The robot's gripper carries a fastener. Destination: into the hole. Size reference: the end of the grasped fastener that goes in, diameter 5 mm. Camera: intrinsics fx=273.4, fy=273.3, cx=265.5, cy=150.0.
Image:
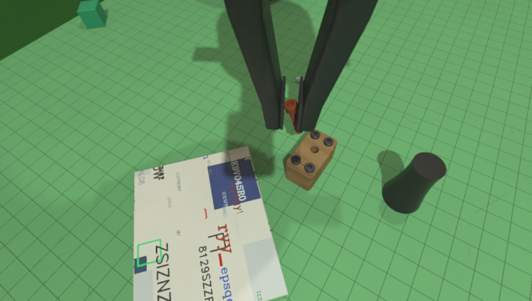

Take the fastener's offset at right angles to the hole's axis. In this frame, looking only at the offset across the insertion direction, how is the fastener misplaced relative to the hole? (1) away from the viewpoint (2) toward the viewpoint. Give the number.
1
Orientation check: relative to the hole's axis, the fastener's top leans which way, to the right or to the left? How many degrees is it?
14° left
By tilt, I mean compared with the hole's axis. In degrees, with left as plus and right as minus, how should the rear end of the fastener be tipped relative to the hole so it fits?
-14°
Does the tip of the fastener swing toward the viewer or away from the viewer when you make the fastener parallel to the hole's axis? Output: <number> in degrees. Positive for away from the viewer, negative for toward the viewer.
-4
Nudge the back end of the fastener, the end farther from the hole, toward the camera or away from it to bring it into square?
Away from it
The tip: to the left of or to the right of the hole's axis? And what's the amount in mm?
11.3 mm left
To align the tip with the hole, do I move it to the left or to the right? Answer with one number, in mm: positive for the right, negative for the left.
11.3
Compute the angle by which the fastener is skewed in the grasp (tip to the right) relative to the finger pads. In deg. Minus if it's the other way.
15
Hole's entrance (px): (314, 149)
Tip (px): (299, 131)
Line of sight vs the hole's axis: 35°
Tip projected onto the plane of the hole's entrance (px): (298, 138)
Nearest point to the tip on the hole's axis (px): (315, 142)
